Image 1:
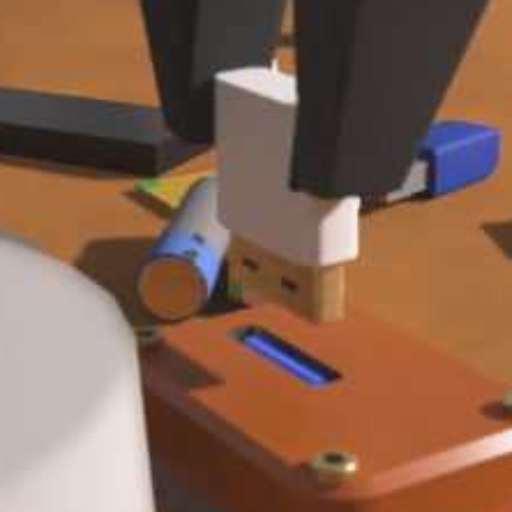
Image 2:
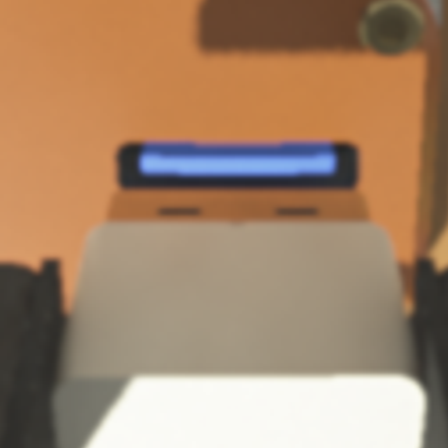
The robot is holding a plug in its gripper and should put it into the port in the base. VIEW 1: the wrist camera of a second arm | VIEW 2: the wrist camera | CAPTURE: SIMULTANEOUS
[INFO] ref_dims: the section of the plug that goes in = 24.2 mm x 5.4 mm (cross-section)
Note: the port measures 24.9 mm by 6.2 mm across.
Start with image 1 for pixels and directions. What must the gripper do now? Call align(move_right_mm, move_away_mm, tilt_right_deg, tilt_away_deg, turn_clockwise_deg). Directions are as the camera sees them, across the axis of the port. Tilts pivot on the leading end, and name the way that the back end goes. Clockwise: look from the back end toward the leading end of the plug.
align(-0.1, 0.0, 0, 0, 0)
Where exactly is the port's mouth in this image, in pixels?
(283, 353)
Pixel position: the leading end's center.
(284, 297)
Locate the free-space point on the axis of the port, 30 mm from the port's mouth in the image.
(284, 165)
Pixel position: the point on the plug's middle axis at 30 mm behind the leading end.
(284, 102)
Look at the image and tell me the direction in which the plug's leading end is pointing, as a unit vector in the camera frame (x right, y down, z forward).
[0.03, 0.91, 0.41]
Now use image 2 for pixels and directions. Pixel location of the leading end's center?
(238, 214)
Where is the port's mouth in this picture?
(238, 168)
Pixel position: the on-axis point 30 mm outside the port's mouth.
(238, 339)
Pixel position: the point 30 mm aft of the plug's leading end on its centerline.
(238, 410)
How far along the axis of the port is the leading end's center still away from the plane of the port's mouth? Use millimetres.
9 mm
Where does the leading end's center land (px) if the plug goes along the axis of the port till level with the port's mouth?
(238, 169)
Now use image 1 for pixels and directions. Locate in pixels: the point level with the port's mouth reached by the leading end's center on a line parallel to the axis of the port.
(283, 353)
